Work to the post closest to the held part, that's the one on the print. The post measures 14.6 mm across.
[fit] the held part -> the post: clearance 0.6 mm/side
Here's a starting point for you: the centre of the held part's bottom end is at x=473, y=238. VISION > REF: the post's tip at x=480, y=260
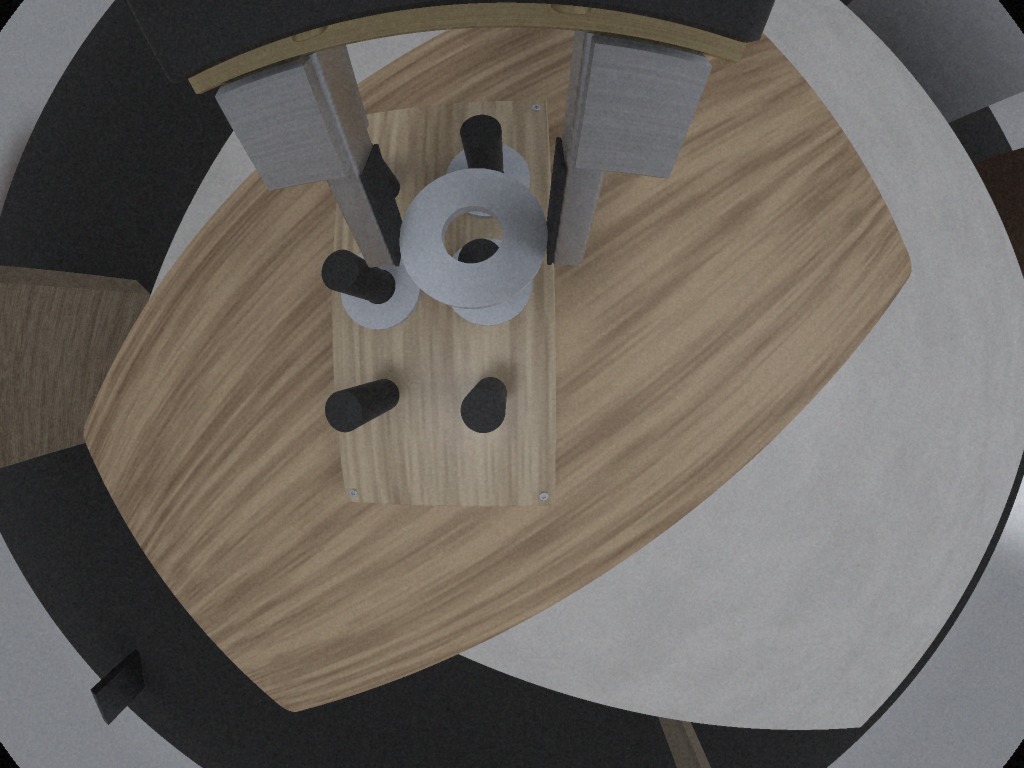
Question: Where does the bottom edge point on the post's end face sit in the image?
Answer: x=480, y=282

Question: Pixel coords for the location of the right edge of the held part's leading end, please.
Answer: x=546, y=238

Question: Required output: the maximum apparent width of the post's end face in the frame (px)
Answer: 45 px

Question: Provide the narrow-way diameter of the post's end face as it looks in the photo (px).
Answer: 43 px

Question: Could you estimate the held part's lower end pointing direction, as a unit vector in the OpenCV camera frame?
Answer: [0.01, -0.09, 1.00]

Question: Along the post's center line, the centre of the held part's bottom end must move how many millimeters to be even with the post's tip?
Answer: Unclear from nearly end-on: probably 21 to 34 mm. A side view would settle it.

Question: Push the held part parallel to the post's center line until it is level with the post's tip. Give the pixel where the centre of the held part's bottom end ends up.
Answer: x=480, y=257

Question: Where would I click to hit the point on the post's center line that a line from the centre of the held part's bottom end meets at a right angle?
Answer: x=473, y=241

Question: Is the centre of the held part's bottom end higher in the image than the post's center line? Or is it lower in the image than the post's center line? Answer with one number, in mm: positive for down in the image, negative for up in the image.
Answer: -1

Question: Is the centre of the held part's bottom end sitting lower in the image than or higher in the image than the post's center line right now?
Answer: Higher

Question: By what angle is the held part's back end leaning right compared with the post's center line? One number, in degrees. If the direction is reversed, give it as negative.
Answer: 0

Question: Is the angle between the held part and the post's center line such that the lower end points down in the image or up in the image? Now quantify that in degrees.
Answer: Down, 1 degree
